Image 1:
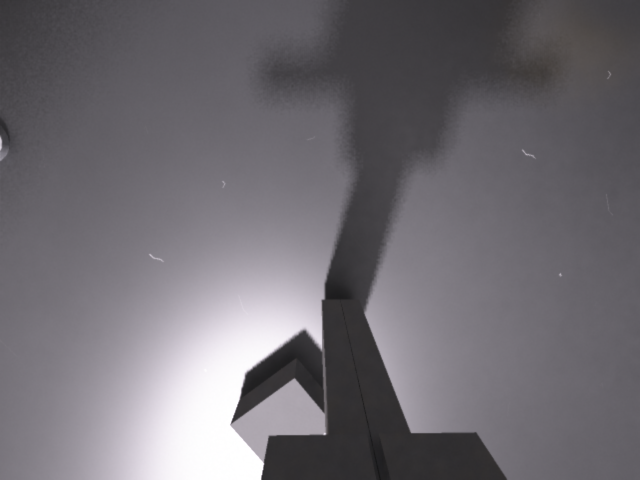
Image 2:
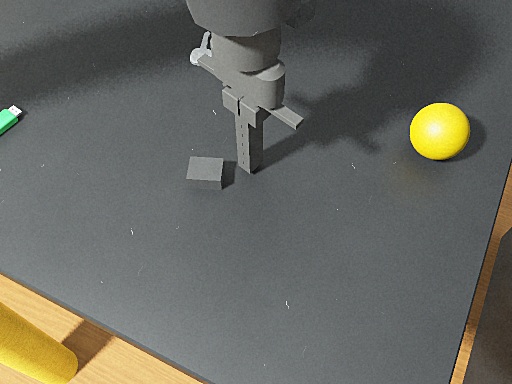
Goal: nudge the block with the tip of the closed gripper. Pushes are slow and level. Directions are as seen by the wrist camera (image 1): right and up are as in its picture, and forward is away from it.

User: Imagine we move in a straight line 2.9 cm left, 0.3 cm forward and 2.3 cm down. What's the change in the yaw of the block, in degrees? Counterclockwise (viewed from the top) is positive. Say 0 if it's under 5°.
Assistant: 40
